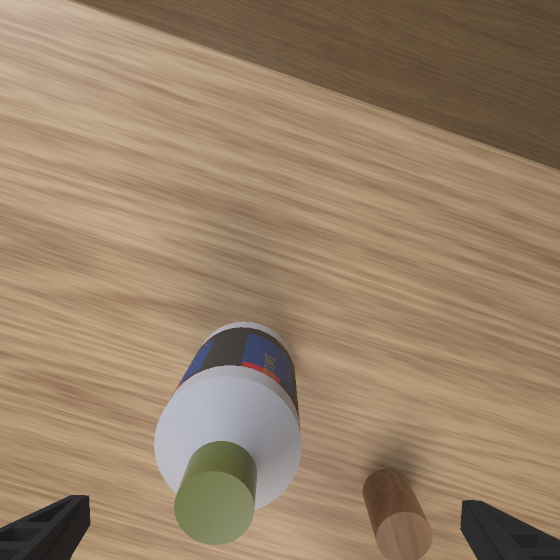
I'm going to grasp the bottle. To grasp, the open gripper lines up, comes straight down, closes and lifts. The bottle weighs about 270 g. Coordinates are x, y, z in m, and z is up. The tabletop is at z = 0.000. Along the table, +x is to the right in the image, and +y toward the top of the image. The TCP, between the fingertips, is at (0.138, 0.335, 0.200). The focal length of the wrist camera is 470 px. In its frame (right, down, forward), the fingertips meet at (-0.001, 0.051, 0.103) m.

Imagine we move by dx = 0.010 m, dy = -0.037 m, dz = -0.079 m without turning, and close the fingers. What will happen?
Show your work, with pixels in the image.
Open fingertips: (199, 470) and (404, 473)
Their height above the table: 0.121 m
Way in: a finger hits the bottle at (187, 515).
Answer: A finger hits the bottle on the way in.

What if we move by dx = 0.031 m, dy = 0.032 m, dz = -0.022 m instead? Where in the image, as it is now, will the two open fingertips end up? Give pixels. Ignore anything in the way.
(238, 339) and (555, 344)

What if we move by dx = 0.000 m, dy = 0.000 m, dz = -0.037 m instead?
(139, 431) and (413, 435)
